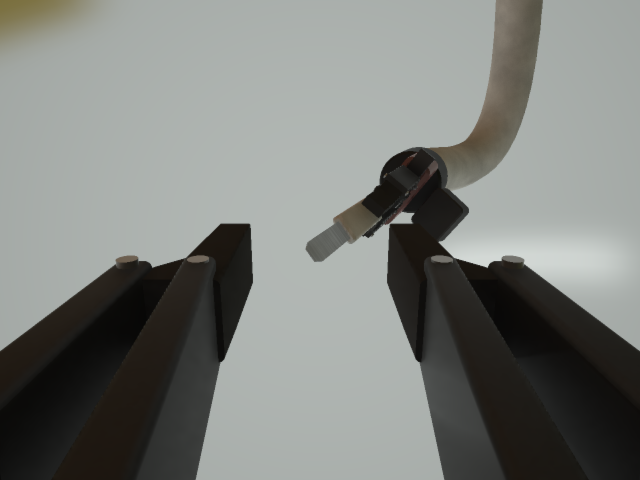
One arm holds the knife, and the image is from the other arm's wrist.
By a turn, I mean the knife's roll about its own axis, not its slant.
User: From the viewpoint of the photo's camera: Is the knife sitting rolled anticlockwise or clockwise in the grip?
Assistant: clockwise
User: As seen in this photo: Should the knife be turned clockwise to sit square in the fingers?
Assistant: no
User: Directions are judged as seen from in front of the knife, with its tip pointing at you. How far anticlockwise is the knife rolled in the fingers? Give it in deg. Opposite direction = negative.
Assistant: -15
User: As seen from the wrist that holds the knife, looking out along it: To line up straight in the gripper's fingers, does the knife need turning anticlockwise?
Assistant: no
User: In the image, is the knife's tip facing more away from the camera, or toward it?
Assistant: toward
